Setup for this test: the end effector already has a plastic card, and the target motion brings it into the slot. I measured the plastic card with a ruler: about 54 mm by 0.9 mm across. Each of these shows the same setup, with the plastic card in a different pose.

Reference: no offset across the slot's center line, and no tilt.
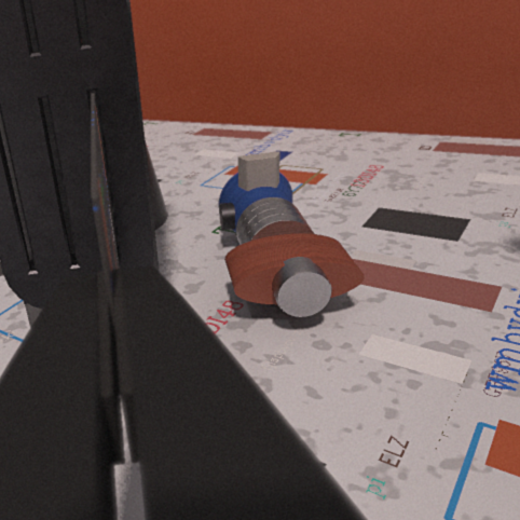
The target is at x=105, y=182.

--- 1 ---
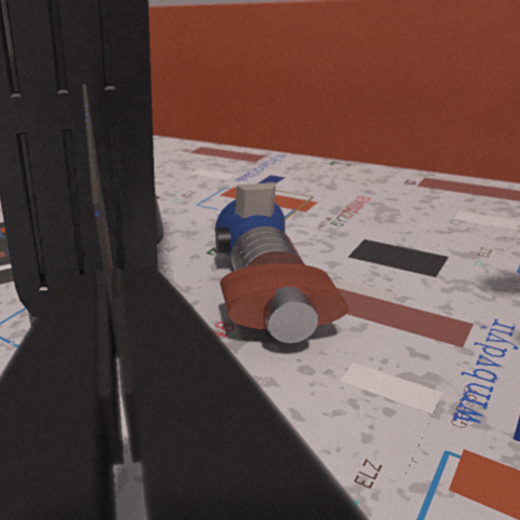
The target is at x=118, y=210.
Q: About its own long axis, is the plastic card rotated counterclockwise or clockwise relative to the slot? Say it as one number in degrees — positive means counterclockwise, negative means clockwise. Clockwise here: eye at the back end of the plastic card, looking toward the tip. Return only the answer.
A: 4
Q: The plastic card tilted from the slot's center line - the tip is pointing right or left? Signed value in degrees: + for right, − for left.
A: -2
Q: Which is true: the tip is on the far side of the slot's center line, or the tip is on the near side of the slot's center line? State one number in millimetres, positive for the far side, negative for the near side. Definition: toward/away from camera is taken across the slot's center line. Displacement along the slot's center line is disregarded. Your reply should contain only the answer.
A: -15.9
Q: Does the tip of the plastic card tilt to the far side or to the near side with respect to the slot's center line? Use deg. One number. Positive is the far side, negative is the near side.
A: -2
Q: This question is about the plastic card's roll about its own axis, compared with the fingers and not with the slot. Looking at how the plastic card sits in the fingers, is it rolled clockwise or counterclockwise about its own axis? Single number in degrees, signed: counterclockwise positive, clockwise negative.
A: 0
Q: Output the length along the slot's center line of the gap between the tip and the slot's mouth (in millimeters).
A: 8.4
